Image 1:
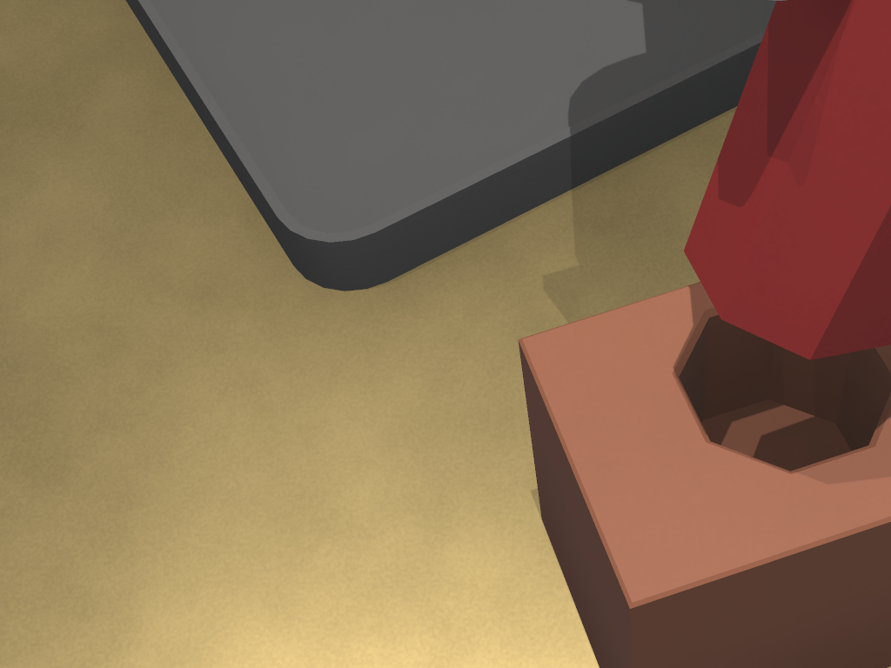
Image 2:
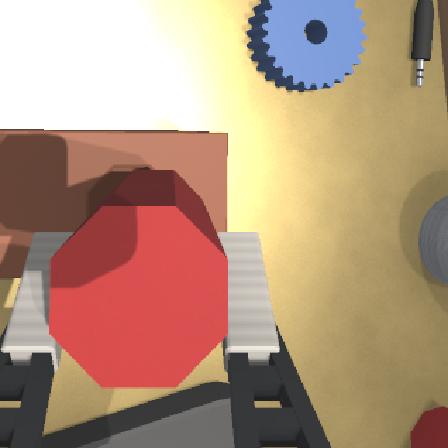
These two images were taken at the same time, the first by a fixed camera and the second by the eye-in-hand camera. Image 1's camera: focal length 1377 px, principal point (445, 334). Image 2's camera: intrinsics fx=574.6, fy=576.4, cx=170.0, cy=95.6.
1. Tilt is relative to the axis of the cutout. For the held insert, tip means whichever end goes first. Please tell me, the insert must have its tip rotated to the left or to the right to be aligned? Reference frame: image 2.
To the left.
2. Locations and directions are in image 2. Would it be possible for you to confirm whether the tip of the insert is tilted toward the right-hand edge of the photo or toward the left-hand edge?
It is tilted toward the right-hand edge.
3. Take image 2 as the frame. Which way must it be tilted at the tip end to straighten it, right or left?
left
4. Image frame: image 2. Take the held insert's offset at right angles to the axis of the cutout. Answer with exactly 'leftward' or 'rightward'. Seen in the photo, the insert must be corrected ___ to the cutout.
leftward
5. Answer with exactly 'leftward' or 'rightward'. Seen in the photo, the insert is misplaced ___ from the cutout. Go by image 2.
rightward
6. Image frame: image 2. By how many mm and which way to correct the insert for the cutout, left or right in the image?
1 mm left
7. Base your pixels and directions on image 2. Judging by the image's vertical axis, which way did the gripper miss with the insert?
Up
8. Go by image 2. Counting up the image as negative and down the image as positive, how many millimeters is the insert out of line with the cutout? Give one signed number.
-2 mm
